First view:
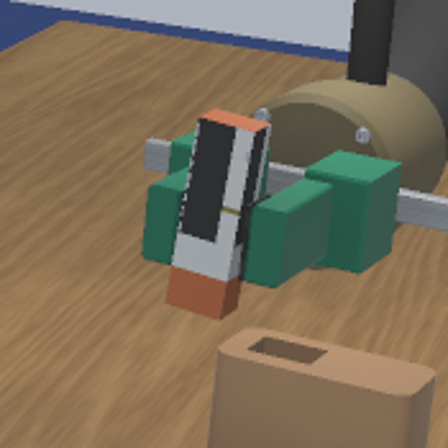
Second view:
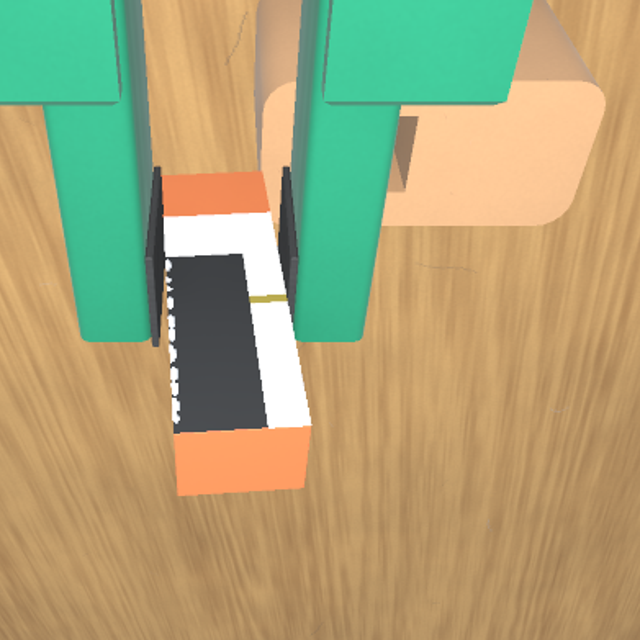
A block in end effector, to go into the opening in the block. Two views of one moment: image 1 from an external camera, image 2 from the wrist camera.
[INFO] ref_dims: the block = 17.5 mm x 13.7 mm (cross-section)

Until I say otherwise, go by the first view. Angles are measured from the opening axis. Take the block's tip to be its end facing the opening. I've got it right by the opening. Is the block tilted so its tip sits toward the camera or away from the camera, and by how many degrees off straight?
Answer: Tip away from the camera, 2°
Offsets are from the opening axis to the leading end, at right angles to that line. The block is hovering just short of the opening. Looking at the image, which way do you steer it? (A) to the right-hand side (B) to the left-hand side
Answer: A
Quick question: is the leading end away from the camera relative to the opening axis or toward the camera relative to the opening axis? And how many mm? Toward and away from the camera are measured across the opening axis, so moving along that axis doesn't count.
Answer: Away, 4 mm
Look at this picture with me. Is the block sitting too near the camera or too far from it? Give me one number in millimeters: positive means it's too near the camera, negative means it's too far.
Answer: -4 mm
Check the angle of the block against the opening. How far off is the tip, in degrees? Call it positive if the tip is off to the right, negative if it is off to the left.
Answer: -4°
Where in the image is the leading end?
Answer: (201, 306)
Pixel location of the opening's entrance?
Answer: (287, 350)
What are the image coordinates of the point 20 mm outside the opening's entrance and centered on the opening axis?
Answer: (295, 284)
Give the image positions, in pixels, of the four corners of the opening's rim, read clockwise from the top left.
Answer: (245, 349), (265, 336), (328, 350), (310, 365)
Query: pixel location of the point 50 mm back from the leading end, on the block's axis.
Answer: (230, 143)
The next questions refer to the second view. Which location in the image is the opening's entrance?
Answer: (357, 155)
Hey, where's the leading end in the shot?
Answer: (212, 205)
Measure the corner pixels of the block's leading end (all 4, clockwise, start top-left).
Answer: (161, 175), (262, 170), (259, 233), (165, 237)
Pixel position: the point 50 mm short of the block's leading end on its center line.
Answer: (237, 421)
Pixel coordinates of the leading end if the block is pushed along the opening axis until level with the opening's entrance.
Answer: (212, 177)
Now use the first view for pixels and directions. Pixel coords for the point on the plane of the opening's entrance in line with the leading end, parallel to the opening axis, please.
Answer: (197, 334)
